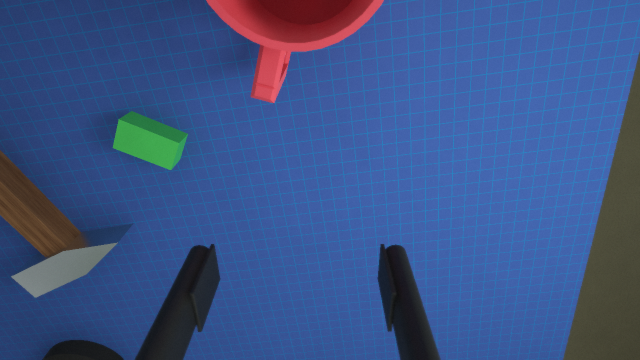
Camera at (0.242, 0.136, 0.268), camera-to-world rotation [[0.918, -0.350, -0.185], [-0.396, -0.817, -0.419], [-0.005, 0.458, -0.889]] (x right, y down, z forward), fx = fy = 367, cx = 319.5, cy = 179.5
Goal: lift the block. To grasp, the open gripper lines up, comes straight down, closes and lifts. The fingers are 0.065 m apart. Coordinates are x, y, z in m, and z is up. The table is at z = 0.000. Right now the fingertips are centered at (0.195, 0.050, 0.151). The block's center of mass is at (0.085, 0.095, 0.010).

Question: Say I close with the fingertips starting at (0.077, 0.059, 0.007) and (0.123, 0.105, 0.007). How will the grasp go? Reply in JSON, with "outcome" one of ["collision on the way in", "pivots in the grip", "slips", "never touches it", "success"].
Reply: {"outcome": "success"}
